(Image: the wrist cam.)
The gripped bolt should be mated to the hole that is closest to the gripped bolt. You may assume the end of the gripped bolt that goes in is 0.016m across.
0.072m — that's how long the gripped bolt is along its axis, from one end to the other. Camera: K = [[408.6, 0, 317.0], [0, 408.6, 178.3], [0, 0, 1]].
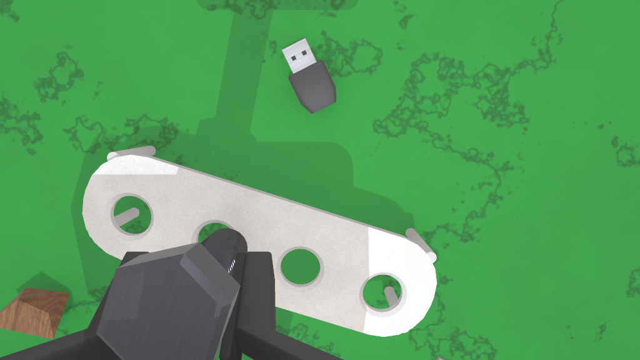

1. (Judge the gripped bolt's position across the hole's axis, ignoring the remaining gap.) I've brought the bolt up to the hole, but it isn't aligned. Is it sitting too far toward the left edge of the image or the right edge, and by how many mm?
The right edge, 5.9 mm

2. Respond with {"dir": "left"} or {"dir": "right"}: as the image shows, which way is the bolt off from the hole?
{"dir": "right"}

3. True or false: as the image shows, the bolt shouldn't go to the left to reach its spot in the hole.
False

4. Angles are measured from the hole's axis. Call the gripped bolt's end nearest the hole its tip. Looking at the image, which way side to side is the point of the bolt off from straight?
Left

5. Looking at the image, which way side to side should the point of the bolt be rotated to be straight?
Right

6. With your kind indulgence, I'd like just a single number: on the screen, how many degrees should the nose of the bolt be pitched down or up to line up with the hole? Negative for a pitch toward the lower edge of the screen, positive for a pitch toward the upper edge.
+6°
